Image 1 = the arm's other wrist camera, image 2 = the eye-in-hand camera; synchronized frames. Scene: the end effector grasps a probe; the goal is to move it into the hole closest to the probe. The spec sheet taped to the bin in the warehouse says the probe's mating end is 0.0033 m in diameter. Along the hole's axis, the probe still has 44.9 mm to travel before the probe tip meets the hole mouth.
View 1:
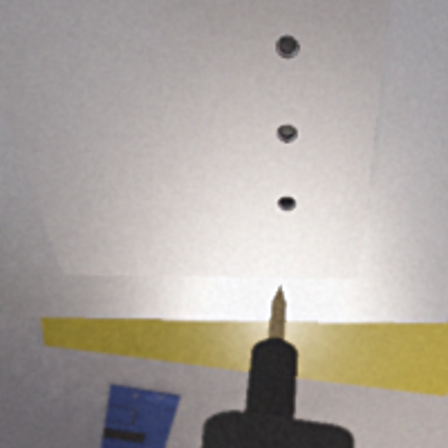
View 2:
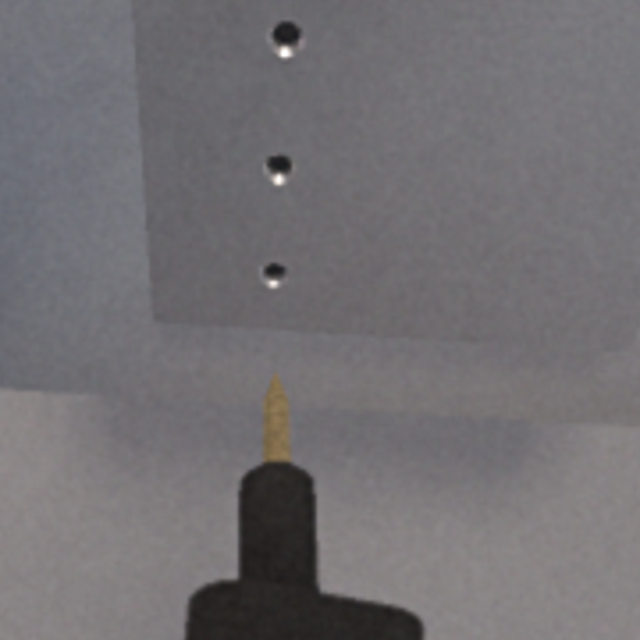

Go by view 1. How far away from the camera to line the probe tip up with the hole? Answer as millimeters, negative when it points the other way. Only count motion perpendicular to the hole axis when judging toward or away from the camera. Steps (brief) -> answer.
View 1: tip at (280, 285), hole at (287, 133)
View 2: tip at (275, 374), hole at (279, 169)
Let g be the gap along the axis, d the offset away from view 1's camera, and s the offset to the right in view 1
s ≈ -0.7 mm
In view 1 it looks 28.5 mm out along the axis: 0.58 g + 0.82 d = 28.5
In view 2 it looks 24.3 mm out along the axis: 0.6 g - 0.8 d - 0.02 s = 24.3
Solving: g = 44.7 mm, d = 3.2 mm
So: -3.2
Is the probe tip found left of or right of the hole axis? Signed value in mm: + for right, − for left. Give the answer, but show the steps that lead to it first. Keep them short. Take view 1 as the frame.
Tip at (280, 285), hole at (287, 133)
Gap along the axis ≈ 44.9 mm
Pushed straight in, it lands at (284, 144)
Its miss has a component of 2.9 px left
Scale that way ≈ 4.28 px/mm
Offset = 2.9 / 4.28 = 0.7 mm
So: -0.7
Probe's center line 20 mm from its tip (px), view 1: (273, 364)
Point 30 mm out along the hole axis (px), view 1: (285, 222)
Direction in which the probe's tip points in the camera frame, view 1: [0.03, -0.81, 0.59]
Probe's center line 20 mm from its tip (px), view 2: (277, 504)
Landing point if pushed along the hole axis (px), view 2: (285, 151)
